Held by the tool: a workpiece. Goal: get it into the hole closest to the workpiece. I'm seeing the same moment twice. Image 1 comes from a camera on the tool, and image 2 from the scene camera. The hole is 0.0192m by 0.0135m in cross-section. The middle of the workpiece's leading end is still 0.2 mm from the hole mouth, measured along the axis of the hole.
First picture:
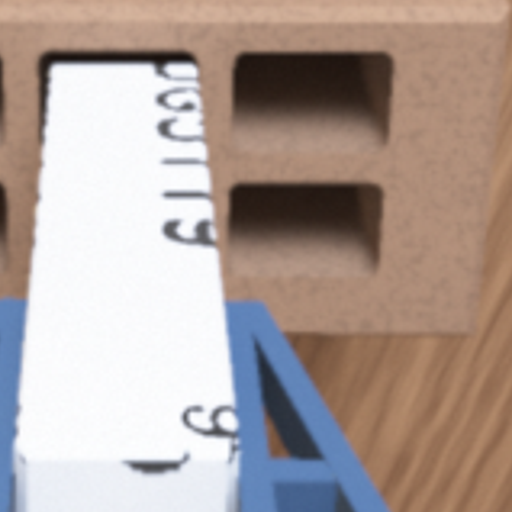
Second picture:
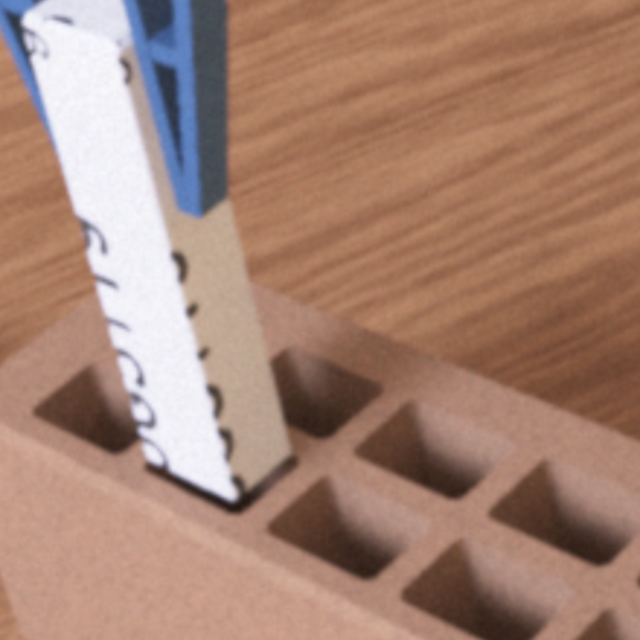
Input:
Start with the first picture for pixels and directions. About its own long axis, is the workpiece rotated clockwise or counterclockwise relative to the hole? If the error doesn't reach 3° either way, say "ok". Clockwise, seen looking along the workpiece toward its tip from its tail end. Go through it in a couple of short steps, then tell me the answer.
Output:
Across its tip, its midline runs from (59, 106) to (187, 106)
Matched to the hole, that would run from (59, 106) to (187, 106)
So it's rolled about 0°
So: ok

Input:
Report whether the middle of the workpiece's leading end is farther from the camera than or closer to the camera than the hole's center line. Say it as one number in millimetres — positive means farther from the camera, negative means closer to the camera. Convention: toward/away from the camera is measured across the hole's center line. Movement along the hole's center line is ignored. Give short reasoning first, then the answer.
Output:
The first picture: tip at (123, 106), hole at (117, 101)
The second picture: tip at (220, 459), hole at (221, 464)
Let g be the gap along the axis, d the offset away from the first picture's camera, and s the offset to the right in the first picture
s ≈ 0.7 mm
In the first picture it looks 0.6 mm out along the axis: 0.43 g + 0.9 d = 0.6
In the second picture it looks 0.7 mm out along the axis: 0.77 g + 0.38 d + 0.51 s = 0.7
Solving: g = 0.2 mm, d = 0.6 mm
So: +0.6

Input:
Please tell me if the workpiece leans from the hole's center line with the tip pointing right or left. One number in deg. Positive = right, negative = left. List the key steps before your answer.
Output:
Tip at (123, 106)
50 mm back along its center line: (125, 344)
If it were straight, that would be at (121, 344)
The difference has a component of 3.9 px right
At about 10.97 px/mm, that's 3.9 / 10.97 = 0.4 mm
Its tail end leans asin(0.4 / 50) = 0° that way
So: 0
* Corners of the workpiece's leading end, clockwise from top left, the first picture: (58, 69), (188, 69), (187, 143), (59, 142)
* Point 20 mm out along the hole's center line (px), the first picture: (116, 180)
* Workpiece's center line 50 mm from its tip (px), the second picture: (139, 159)
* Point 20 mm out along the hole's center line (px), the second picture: (191, 351)
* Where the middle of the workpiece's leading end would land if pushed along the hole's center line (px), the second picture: (220, 460)
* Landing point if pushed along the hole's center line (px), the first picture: (123, 105)
